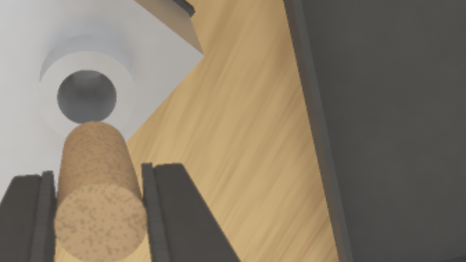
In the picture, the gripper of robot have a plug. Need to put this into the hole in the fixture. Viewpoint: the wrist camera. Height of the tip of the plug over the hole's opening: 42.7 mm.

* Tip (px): (94, 150)
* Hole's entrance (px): (86, 97)
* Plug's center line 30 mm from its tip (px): (100, 216)
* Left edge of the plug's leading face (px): (63, 151)
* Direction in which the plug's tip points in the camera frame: [0.00, -0.48, 0.88]
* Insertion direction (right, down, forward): [0.02, -0.54, 0.84]
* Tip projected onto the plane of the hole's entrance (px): (92, 76)
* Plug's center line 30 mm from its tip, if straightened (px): (96, 225)
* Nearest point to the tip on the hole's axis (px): (87, 175)

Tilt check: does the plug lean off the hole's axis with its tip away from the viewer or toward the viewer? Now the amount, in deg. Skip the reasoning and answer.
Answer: Away, 4°

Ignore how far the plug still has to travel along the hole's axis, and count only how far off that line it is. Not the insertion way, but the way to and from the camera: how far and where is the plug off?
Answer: 6 mm too close to the camera

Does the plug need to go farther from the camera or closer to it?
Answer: Farther from the camera, by 6 mm.
